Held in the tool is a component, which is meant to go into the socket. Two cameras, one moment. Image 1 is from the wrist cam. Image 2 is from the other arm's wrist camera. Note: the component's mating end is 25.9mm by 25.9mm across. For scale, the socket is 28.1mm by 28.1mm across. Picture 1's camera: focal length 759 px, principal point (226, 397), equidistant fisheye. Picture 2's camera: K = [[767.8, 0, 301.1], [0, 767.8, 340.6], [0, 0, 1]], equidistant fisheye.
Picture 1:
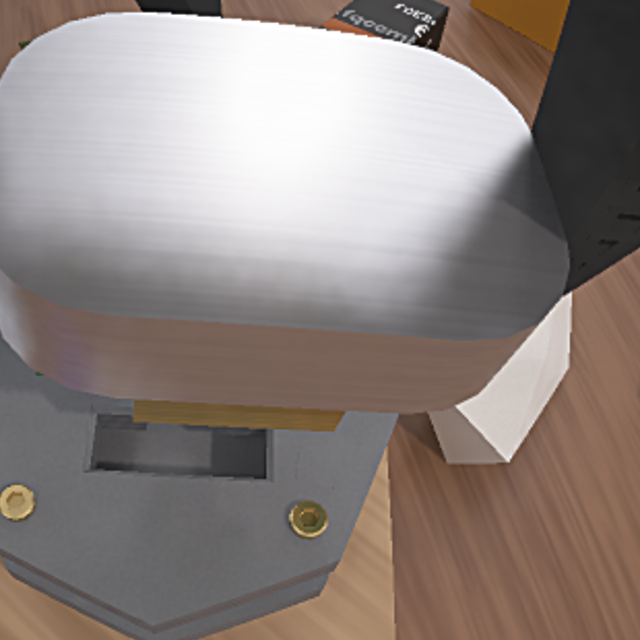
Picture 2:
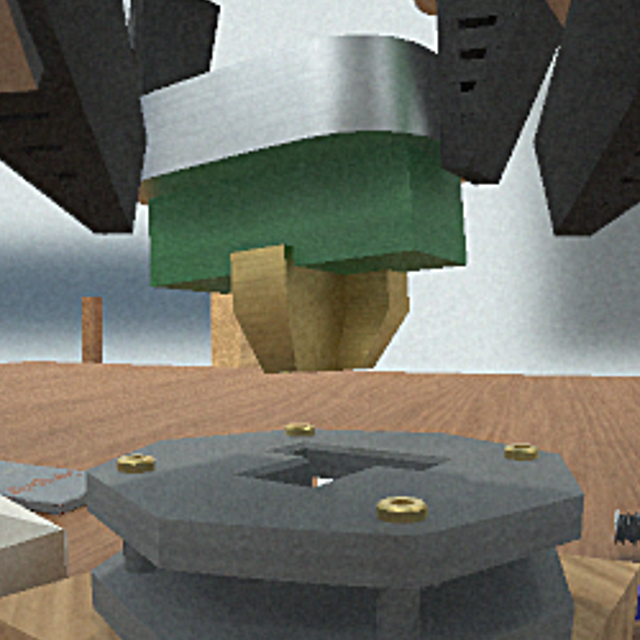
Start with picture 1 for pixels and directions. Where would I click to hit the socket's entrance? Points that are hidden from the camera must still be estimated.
(183, 394)

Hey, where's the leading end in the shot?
(226, 373)

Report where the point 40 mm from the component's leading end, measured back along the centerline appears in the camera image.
(273, 188)

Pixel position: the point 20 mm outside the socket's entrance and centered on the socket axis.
(181, 324)

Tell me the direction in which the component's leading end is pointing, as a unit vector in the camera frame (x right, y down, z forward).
[-0.12, 0.45, 0.89]

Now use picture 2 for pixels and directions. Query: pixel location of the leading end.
(308, 372)

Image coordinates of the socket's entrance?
(328, 464)

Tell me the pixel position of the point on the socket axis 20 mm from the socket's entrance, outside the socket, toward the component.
(329, 336)

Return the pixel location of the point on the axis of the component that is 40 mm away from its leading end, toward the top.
(296, 137)

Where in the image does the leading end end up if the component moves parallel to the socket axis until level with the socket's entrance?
(307, 455)

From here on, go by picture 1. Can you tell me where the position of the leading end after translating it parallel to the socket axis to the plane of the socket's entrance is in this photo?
(222, 418)

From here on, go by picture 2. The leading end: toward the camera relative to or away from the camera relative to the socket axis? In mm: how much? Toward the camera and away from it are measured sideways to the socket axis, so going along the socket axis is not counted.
away, 7 mm

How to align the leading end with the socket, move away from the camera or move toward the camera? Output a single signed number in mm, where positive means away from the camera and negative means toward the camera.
-7

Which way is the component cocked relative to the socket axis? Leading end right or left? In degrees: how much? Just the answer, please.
right, 3°

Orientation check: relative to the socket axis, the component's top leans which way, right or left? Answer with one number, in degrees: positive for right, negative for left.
-3

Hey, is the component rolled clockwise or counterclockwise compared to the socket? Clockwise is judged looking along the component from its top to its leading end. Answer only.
counterclockwise

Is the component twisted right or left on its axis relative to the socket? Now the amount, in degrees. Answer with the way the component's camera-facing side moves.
right, 2°

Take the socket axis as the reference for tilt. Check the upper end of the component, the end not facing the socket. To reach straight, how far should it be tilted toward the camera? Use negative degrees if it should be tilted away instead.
5°

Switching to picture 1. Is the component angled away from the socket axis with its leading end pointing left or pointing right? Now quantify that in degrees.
left, 5°

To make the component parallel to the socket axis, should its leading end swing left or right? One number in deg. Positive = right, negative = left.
5
